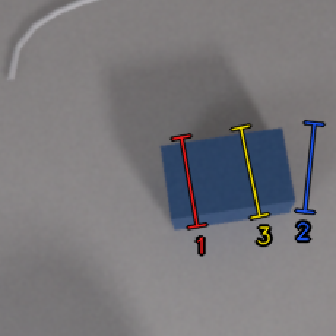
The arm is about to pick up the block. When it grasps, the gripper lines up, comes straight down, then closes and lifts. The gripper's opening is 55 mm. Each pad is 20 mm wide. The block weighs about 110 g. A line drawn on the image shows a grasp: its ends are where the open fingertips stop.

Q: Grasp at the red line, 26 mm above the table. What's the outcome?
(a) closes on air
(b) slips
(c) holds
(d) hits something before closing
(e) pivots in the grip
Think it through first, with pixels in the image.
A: Open fingertips: (181, 137) and (197, 226)
Way in: clear.
The fingers overlap it by 11 mm from their tips.
Width at the pads: 44 mm
Once gripped, the pads press on it head-on.
Weight: about 110 g
Center of mass: (226, 180), 23 mm horizontally from the middle of where it's gripped
The pads can hold that.
Answer: c
